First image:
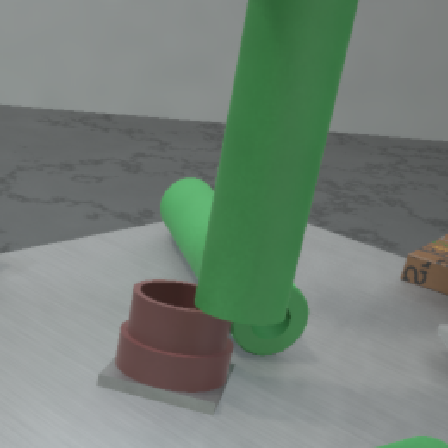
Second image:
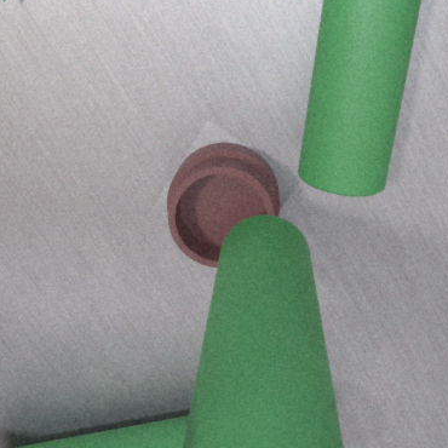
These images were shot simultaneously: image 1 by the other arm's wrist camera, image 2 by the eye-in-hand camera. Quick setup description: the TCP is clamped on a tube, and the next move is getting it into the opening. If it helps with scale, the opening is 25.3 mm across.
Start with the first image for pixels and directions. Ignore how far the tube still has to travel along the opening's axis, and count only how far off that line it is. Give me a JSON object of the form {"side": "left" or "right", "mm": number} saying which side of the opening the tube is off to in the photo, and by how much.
{"side": "right", "mm": 16}
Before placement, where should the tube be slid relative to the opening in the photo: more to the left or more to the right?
It should be slid more to the left.
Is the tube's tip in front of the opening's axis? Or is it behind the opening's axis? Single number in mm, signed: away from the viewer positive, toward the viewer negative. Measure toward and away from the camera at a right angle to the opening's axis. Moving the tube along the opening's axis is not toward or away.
-5
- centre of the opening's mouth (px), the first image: (184, 295)
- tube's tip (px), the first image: (239, 309)
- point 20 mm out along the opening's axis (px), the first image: (197, 224)
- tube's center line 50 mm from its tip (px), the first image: (279, 116)
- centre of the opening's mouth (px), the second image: (221, 218)
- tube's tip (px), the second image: (265, 257)
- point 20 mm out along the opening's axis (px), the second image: (216, 244)
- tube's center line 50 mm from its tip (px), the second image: (264, 350)
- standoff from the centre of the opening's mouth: 0 mm
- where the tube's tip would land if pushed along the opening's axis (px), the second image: (265, 257)
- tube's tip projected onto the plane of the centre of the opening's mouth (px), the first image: (239, 310)
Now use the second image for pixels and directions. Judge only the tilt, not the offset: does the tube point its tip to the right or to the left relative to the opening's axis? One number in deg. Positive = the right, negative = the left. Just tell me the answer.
1
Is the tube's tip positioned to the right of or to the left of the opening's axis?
right
